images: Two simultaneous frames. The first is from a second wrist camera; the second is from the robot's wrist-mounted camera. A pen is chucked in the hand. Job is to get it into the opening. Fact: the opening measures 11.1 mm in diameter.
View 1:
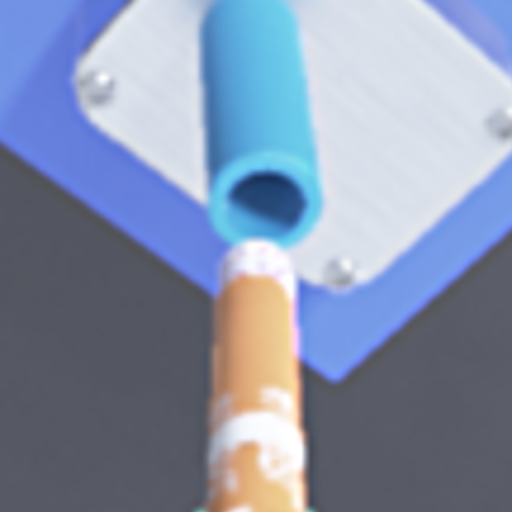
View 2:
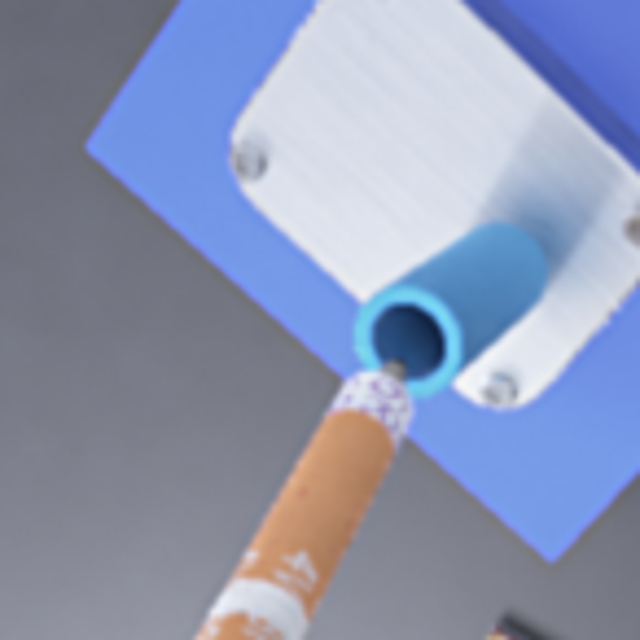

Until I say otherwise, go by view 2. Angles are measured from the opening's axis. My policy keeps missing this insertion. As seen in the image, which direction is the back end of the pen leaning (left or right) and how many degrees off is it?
Right, 2 degrees
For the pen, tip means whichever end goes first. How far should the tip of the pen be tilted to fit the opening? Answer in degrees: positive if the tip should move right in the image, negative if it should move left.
+2°
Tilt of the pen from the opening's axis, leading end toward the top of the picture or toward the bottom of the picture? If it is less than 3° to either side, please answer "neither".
up
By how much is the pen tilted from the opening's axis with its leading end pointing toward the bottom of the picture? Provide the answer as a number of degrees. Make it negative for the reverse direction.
-12
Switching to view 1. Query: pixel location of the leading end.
[255, 241]
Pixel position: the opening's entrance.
[265, 205]
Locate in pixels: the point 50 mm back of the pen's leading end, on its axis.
[255, 414]
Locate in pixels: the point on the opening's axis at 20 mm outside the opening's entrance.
[273, 293]
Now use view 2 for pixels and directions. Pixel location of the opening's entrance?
[409, 342]
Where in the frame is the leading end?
[400, 361]
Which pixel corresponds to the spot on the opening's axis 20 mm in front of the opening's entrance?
[358, 380]
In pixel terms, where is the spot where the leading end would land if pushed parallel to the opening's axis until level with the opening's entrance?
[421, 345]
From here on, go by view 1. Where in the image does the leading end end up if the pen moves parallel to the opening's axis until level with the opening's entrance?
[252, 204]
